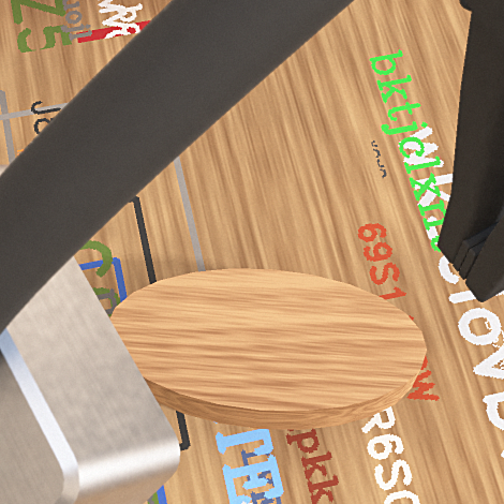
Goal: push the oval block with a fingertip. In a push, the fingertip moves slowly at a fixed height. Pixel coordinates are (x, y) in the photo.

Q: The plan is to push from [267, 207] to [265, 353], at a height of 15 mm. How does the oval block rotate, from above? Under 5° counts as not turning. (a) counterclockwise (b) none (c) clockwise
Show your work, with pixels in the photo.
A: In the photo, it goes mostly down.
The center of mass is at [265, 349].
The push's line passes through the center of mass.
Pushing down, through the center of mass, slides it with almost no turn.
Answer: b
